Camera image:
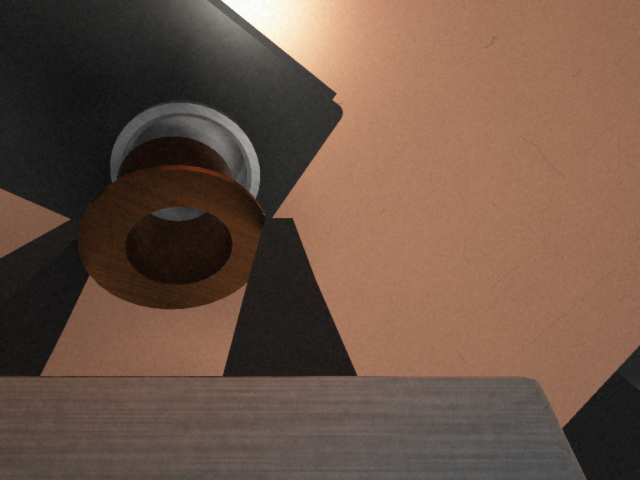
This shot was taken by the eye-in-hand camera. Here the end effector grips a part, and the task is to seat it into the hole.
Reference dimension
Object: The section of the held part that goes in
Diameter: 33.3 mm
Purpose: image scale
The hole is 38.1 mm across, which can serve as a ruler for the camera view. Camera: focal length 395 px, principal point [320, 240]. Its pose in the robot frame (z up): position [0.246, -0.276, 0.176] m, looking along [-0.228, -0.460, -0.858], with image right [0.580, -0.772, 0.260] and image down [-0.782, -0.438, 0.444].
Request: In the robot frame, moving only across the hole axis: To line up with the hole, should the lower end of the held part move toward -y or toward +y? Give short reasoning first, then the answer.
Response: Move to the right ≈ 3.0 mm, along [0.38, -0.92, 0.00]
Move away from the viewer ≈ -0.6 mm, along [-0.92, -0.38, 0.00]
y: 3.0 × -0.92 + -0.6 × -0.38 = -2.5 mm
So: -y
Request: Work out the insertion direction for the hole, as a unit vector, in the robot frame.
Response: [0.00, 0.00, -1.00]
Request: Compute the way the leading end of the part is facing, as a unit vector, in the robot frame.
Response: [0.15, 0.16, -0.97]
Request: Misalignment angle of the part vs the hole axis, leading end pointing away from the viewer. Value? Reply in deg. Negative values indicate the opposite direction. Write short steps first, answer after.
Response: If it were straight, the part would be seen about 19° from end-on
It's seen about 32° from end-on
Its rear end leans 32 - 19 = 13° away from the viewer, so its leading end points toward the viewer
So: -13
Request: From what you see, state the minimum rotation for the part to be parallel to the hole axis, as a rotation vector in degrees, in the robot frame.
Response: [-10, 9, 0]
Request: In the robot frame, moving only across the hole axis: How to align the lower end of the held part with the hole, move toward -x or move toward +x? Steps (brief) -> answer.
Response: Move to the right ≈ 3.0 mm, along [0.38, -0.92, 0.00]
Move away from the viewer ≈ -0.6 mm, along [-0.92, -0.38, 0.00]
x: 3.0 × 0.38 + -0.6 × -0.92 = 1.7 mm
So: +x
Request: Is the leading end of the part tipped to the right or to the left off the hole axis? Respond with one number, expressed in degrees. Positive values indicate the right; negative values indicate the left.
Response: -5
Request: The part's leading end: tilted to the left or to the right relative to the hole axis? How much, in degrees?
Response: 5 degrees left
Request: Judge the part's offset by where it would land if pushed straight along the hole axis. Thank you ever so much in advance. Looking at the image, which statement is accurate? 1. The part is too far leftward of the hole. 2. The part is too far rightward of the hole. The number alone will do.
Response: 1
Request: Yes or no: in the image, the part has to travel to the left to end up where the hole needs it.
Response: No
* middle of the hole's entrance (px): [189, 176]
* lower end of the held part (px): [177, 187]
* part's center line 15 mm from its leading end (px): [179, 215]
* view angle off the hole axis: 18 degrees
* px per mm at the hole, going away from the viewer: 2.9
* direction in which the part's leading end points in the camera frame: [-0.29, -0.63, 0.72]
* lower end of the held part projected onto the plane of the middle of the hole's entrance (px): [179, 177]
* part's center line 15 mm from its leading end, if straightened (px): [175, 205]
